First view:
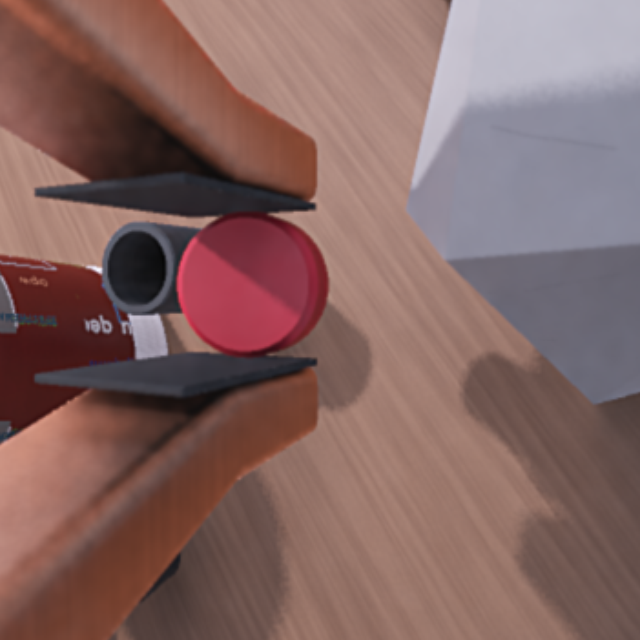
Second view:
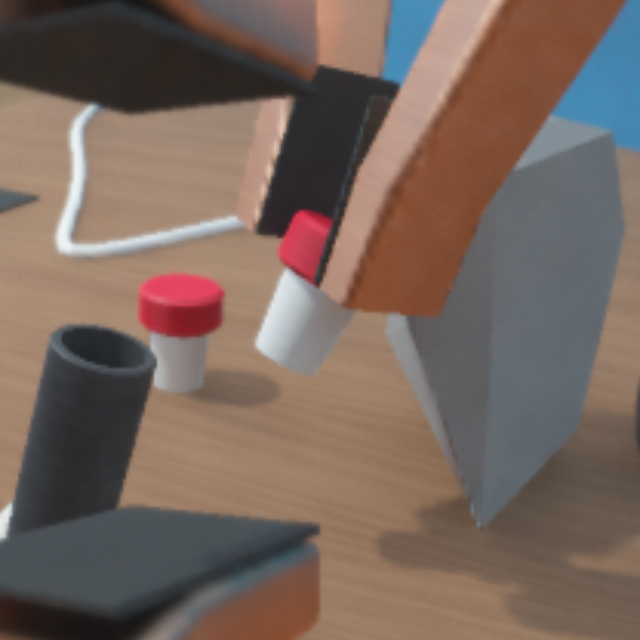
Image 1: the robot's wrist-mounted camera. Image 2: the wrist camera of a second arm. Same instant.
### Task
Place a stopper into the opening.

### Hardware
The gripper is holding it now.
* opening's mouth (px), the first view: [136, 268]
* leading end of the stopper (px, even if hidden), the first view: [288, 285]
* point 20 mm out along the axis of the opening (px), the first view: [57, 266]
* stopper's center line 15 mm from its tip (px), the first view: [262, 284]
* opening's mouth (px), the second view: [104, 347]
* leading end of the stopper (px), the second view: [285, 358]
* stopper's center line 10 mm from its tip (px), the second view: [313, 306]
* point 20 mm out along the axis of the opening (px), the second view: [134, 229]
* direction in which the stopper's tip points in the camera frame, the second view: [-0.43, 0.87, 0.24]
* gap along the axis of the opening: 1.3 mm
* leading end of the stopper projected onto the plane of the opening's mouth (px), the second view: [283, 365]
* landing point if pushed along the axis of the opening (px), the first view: [292, 284]
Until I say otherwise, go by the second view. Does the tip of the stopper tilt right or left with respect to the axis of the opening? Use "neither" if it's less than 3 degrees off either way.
left
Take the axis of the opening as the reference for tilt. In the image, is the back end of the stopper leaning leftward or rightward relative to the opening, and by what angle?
Rightward, 10°
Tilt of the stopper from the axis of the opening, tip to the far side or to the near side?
near side
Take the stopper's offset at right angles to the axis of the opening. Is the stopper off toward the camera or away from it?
away
